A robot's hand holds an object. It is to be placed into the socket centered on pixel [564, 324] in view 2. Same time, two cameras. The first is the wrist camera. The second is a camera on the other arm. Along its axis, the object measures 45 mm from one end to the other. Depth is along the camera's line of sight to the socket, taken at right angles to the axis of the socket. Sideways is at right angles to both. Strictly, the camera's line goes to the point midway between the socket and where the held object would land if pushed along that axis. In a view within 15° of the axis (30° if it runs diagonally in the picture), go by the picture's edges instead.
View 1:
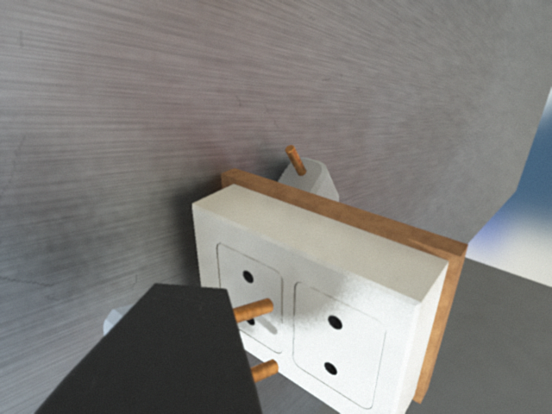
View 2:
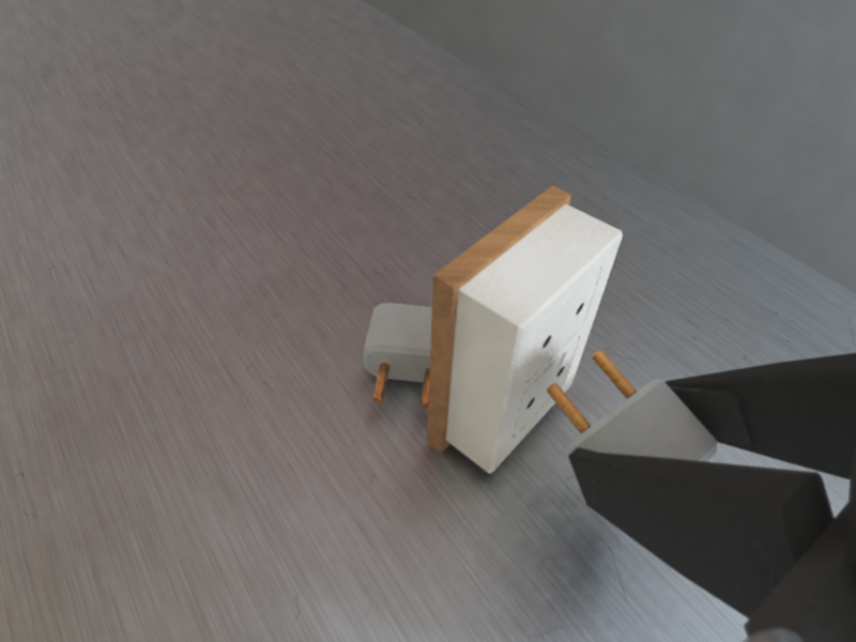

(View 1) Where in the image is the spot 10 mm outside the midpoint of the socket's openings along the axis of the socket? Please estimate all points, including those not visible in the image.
[314, 368]
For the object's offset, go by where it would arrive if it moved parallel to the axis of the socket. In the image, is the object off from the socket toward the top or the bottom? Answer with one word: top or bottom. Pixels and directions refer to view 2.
bottom
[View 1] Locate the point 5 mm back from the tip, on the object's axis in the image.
[259, 340]
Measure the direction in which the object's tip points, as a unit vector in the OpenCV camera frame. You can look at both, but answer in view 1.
[0.80, -0.10, 0.60]
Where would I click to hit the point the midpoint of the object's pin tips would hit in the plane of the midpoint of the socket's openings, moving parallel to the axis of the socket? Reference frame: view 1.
[287, 321]
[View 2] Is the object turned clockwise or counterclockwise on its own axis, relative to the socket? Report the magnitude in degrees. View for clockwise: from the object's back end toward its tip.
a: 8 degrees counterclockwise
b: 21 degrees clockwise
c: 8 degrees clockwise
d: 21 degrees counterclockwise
d
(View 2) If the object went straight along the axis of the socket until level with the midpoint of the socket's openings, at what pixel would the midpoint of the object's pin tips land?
[554, 357]
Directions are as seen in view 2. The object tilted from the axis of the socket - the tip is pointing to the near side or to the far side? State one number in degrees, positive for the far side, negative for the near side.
-5
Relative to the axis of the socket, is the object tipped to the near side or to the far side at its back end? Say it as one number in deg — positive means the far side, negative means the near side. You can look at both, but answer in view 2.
5
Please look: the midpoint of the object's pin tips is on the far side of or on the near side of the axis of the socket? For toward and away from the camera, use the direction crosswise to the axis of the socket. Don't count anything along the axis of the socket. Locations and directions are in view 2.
far side
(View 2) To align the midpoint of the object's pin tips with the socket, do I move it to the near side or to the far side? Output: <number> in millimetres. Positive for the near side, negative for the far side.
12.9
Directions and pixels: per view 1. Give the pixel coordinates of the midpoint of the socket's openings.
[332, 346]
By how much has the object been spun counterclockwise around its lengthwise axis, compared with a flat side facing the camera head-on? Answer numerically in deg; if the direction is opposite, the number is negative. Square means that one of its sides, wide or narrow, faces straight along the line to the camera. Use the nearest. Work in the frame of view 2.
-15
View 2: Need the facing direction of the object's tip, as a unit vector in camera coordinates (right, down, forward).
[-0.57, -0.76, 0.32]
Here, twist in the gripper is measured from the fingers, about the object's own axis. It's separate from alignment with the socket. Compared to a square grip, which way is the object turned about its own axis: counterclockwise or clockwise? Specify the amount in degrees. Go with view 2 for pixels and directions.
counterclockwise, 21 degrees
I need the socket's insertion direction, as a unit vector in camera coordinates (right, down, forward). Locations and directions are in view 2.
[-0.75, -0.50, 0.44]
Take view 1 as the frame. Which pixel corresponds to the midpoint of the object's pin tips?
[273, 335]
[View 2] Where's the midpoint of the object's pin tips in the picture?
[573, 369]
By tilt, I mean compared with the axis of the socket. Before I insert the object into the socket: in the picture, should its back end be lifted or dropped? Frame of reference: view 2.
Lifted
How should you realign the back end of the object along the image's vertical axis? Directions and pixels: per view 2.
Tilt it up
